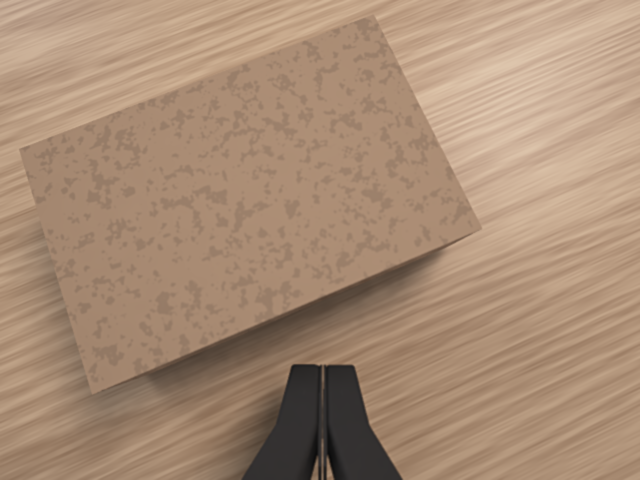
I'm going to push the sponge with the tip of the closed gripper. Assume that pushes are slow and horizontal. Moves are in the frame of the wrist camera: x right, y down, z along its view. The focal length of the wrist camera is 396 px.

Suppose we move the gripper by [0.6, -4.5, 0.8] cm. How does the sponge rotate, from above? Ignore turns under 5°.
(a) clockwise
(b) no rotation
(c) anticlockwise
c

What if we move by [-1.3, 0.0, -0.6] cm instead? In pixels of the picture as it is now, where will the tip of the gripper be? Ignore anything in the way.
[272, 387]
